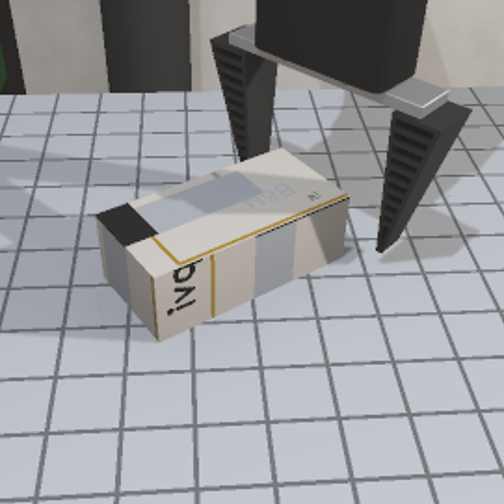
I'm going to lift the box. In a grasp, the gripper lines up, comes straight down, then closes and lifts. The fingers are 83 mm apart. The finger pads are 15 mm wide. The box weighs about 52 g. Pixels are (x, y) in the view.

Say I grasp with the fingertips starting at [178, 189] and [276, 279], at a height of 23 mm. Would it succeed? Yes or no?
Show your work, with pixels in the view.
Way in: clear.
The fingers overlap it by 14 mm from their tips.
Width at the pads: 52 mm
Once gripped, the pads press on it head-on.
Weight: about 52 g
Center of mass: [225, 237], 2 mm horizontally from the middle of where it's gripped
The pads can hold that.
Answer: Yes
